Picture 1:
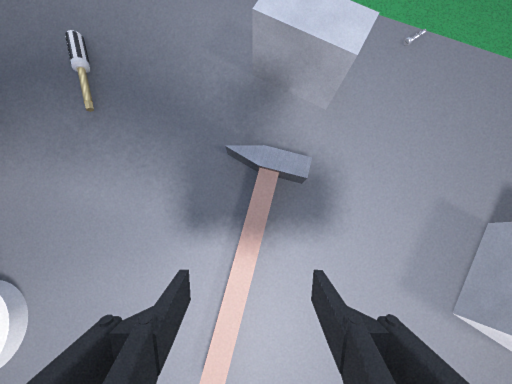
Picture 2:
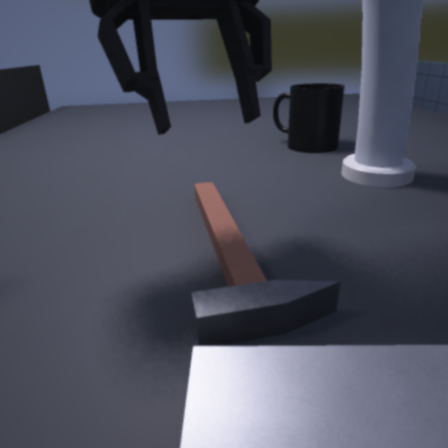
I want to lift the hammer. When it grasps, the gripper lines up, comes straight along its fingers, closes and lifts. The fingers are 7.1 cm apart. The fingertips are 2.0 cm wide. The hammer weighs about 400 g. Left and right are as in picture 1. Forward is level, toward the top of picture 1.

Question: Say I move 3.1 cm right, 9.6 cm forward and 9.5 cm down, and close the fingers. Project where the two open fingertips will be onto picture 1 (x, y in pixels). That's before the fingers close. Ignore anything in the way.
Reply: (248, 175) and (310, 176)

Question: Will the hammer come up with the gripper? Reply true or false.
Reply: true
